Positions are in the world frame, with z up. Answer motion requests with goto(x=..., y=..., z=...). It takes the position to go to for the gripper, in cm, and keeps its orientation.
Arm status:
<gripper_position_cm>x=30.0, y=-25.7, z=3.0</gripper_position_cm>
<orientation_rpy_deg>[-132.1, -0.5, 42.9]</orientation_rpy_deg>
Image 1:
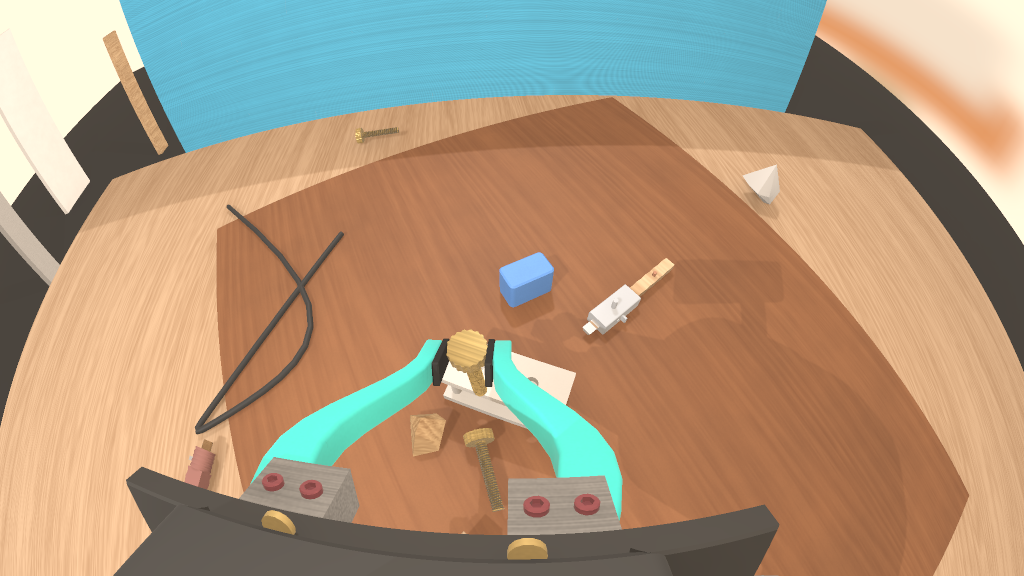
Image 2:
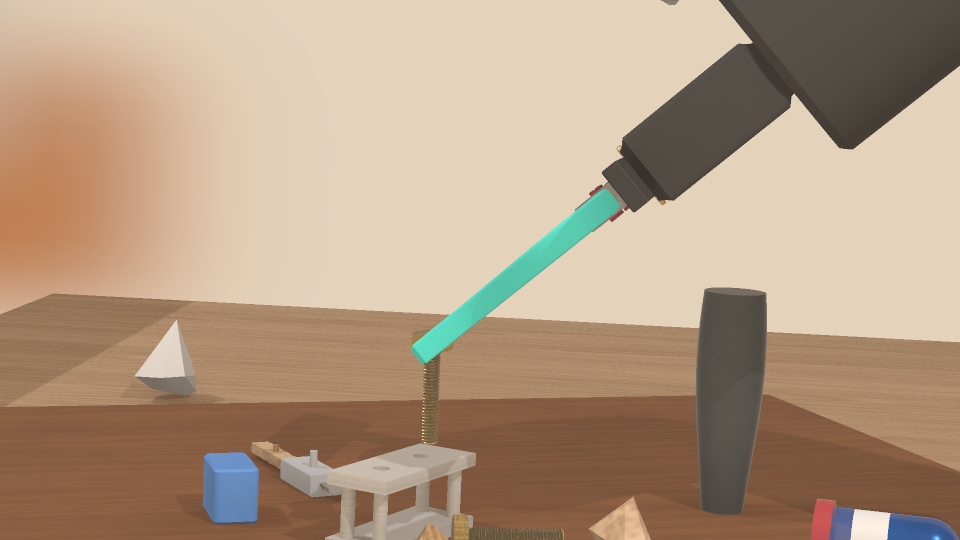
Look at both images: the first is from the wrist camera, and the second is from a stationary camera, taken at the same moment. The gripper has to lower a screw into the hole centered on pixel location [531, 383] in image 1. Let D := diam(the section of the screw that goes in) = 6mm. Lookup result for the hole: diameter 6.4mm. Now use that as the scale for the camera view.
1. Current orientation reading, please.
[-132.1, -0.5, 42.9]
